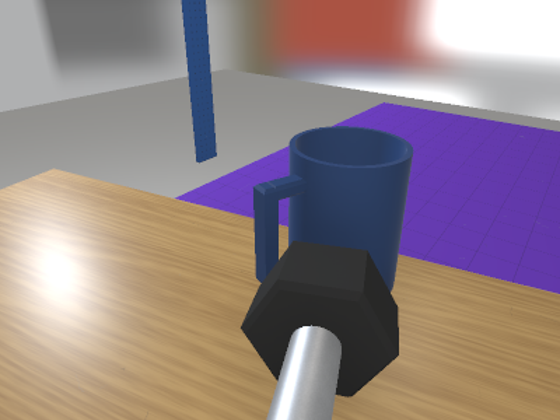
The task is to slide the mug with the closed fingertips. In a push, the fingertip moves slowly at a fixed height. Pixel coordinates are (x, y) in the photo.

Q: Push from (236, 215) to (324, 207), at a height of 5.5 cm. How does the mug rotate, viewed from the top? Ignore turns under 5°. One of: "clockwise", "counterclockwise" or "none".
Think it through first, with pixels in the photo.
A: In the photo, it goes mostly right.
The center of mass is at (337, 224). Projected to the push's height, it's at (338, 206).
The push's line passes through the center of mass.
Pushing right, through the center of mass, slides it with almost no turn.
Answer: none
